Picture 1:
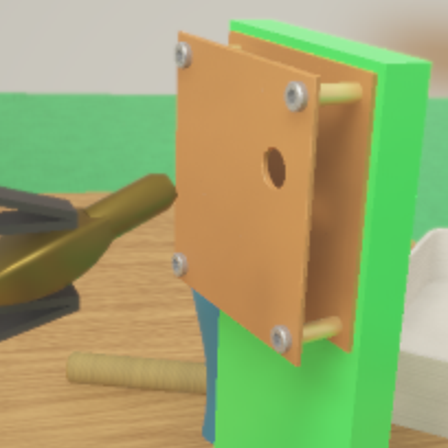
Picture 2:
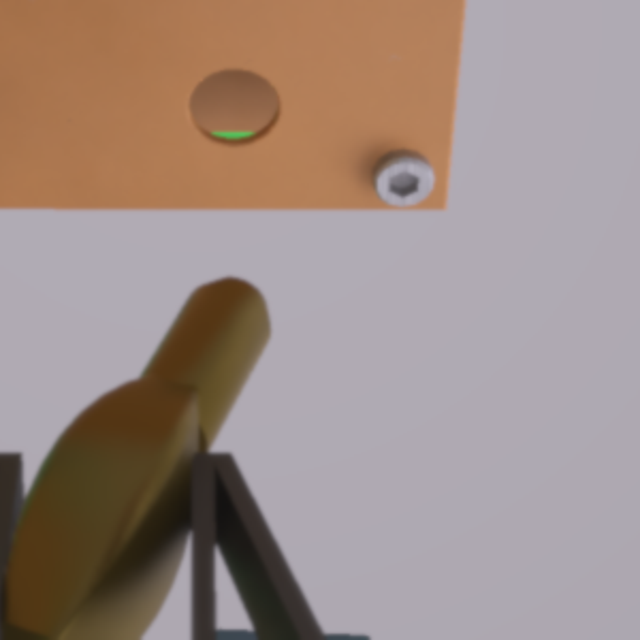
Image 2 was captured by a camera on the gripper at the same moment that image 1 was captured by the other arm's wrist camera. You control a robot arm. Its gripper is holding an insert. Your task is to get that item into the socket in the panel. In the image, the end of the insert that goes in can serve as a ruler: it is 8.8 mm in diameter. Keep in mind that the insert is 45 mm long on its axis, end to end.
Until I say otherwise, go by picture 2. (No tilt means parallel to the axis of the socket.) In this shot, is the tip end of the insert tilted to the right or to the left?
It's tilted to the right.

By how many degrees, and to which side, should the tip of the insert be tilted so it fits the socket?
22° to the left

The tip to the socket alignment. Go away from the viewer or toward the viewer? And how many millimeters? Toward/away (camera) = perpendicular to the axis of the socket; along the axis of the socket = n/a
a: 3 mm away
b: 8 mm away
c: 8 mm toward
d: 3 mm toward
d

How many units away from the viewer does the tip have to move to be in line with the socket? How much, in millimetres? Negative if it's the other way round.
-3
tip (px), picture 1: [169, 185]
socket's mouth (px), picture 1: [273, 168]
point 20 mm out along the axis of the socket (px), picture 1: [198, 177]
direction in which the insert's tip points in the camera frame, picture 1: [0.77, -0.49, 0.42]
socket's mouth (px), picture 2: [233, 108]
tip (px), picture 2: [238, 301]
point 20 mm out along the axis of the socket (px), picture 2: [236, 219]
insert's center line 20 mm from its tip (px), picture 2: [157, 441]
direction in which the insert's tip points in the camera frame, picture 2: [0.38, -0.49, 0.79]
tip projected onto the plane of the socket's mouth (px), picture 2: [233, 132]
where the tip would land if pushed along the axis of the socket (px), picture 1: [280, 172]

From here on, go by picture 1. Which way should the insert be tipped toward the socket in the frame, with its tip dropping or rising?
dropping
